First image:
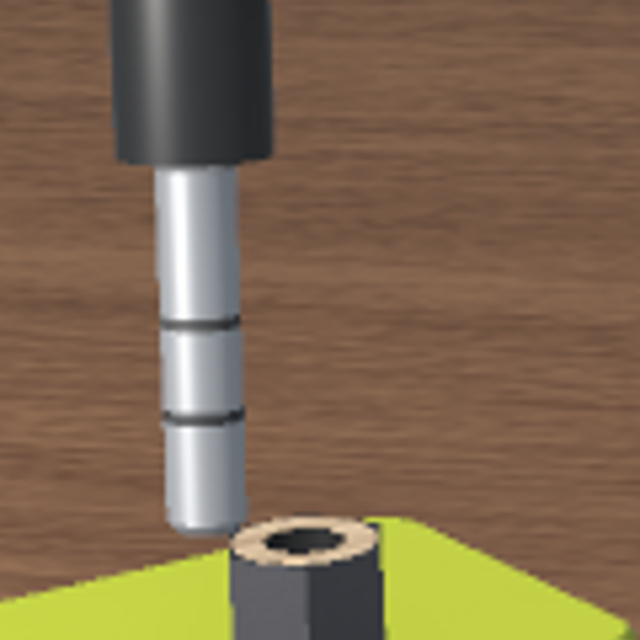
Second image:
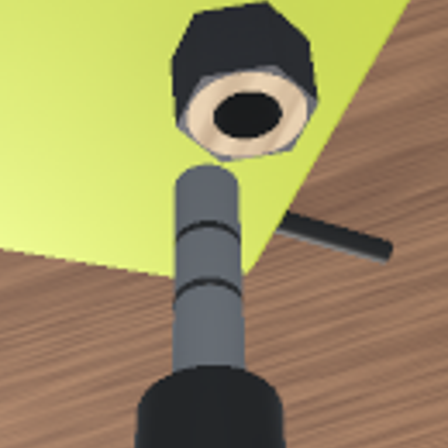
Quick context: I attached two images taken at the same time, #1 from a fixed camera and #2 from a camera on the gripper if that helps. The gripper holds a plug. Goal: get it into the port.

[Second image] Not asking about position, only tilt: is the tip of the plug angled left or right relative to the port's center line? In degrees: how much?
Right, 3.0°

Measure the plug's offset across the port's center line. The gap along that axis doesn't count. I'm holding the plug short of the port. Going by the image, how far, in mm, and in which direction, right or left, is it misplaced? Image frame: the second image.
5 mm, left

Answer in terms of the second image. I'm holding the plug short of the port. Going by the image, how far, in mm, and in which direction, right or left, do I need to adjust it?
5 mm, right

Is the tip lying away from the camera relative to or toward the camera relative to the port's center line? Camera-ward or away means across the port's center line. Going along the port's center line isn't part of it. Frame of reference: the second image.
Away

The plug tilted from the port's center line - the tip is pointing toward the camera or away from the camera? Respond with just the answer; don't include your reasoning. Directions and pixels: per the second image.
Away

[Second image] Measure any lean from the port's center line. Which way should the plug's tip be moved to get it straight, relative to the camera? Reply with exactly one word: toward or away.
toward
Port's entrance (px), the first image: (304, 540)
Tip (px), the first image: (207, 530)
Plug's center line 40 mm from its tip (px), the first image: (190, 28)
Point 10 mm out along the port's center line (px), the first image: (298, 421)
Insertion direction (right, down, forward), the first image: [0.02, 0.94, 0.33]
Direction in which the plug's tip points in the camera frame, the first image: [0.01, 0.98, 0.22]
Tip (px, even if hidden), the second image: (206, 182)
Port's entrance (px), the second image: (247, 115)
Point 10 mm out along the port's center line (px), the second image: (257, 191)
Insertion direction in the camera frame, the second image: [-0.16, -0.69, 0.71]
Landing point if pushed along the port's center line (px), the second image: (205, 166)
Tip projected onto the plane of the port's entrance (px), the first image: (209, 556)
